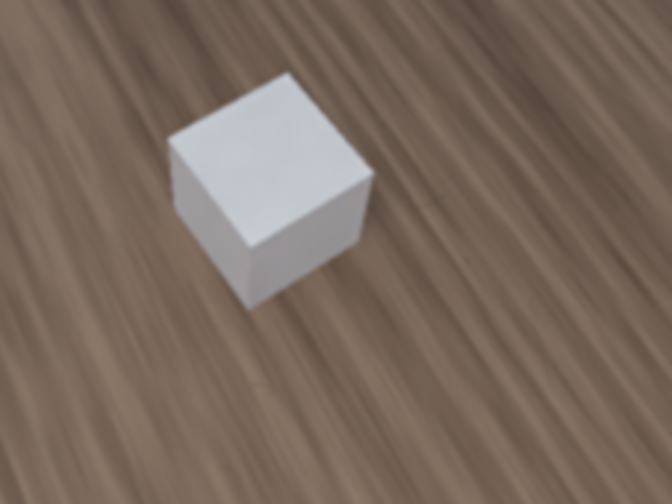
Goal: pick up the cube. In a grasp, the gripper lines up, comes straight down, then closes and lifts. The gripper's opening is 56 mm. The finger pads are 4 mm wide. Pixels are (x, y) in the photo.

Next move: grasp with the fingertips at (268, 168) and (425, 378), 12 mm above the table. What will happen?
A finger hits the cube on the way in.
